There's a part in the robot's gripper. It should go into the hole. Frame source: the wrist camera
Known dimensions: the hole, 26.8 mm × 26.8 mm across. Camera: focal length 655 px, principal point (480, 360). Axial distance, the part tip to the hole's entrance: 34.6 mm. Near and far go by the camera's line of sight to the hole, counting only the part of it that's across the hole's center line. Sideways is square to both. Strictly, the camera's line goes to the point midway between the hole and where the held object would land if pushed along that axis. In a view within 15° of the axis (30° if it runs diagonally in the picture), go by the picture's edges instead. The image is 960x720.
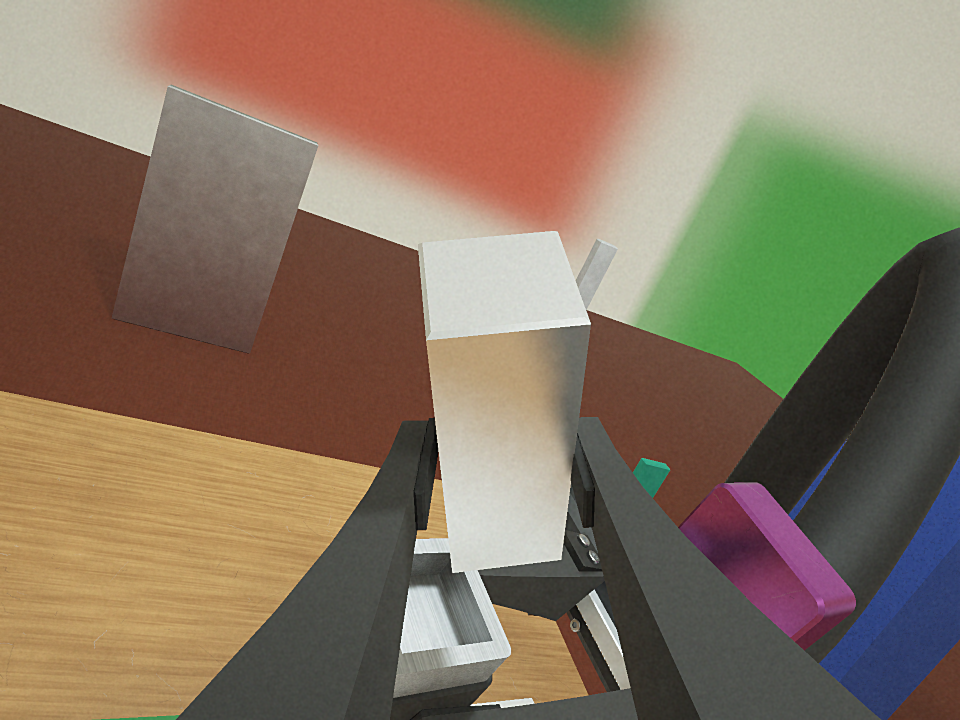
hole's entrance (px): (431, 597)
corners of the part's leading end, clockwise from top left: (447, 485), (538, 475), (556, 558), (455, 570)
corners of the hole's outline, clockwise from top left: (371, 554), (456, 552), (493, 640), (402, 653)
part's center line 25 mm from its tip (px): (499, 453)
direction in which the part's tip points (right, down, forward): [0.02, 0.71, 0.70]
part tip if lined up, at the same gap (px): (498, 511)
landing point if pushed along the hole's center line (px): (431, 607)
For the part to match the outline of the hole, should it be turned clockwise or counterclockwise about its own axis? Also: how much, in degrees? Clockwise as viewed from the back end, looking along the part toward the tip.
15° counterclockwise
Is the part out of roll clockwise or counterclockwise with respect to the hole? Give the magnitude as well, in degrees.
15° clockwise
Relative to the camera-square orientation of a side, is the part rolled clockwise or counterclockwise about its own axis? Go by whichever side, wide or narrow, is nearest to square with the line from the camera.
counterclockwise
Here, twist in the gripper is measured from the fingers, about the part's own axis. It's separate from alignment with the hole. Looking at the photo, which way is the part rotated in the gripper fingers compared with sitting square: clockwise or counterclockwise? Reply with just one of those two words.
counterclockwise
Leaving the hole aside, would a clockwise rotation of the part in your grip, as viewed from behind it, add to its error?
No
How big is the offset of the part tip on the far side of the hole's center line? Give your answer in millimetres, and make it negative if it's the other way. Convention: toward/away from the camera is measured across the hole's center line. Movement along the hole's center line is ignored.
-2
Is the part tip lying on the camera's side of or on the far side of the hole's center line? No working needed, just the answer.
camera's side
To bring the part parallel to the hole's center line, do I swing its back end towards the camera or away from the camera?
away
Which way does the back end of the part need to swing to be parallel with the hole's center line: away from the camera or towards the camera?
away
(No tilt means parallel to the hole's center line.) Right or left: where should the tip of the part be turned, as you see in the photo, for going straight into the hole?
left
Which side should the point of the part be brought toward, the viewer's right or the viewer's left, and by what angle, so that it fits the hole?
The viewer's left, 19°
